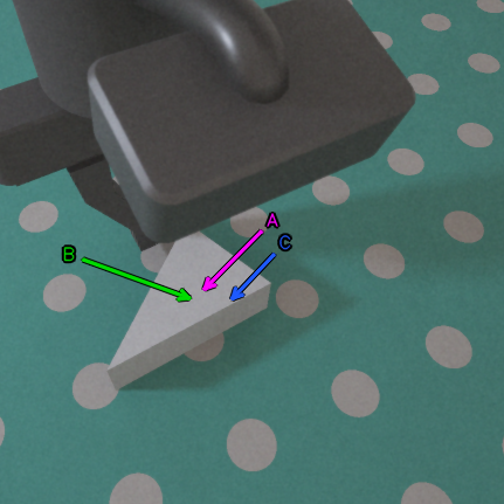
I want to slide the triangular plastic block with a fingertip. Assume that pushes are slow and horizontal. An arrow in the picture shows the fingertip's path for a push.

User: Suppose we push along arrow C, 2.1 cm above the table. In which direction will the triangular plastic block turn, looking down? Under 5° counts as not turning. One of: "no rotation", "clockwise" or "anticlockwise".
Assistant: clockwise
